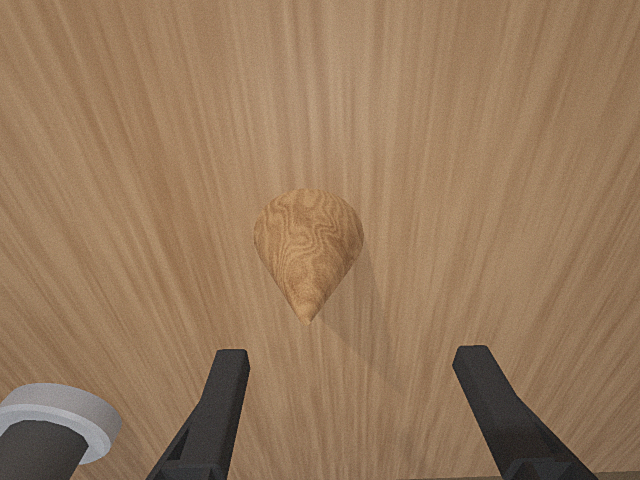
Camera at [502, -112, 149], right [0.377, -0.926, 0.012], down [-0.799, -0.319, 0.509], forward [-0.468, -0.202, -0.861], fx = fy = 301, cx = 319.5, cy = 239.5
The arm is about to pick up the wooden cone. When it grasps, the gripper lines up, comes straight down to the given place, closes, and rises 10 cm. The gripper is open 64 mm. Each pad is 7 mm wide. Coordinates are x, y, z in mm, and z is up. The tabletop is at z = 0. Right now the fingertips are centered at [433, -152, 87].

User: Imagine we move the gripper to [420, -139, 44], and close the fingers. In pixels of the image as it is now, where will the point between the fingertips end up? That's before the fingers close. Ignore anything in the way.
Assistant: [304, 286]

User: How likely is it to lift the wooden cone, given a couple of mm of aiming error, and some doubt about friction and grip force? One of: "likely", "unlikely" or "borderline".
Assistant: borderline
